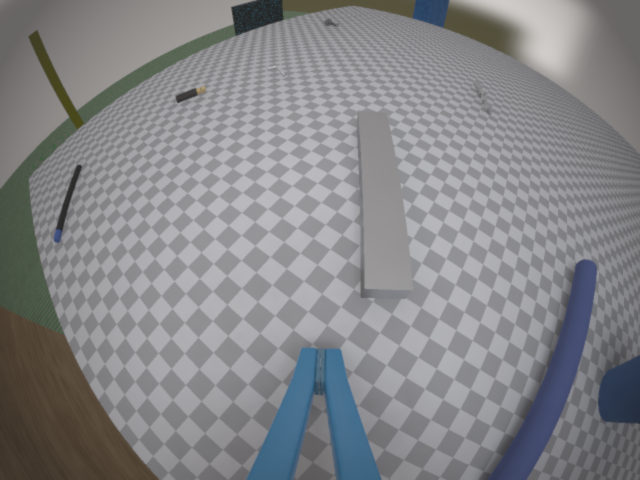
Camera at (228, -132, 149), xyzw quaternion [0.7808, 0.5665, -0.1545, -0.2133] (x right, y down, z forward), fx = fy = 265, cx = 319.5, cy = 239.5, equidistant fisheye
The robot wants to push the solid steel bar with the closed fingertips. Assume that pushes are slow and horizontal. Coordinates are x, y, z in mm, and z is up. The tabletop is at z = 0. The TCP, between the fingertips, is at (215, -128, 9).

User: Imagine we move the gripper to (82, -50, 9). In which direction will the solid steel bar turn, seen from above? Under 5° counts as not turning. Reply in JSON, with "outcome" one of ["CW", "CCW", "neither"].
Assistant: {"outcome": "neither"}

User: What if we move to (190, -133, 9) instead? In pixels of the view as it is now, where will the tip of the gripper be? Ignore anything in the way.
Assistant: (296, 314)

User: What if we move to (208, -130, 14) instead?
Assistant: (312, 342)

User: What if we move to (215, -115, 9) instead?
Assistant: (343, 346)
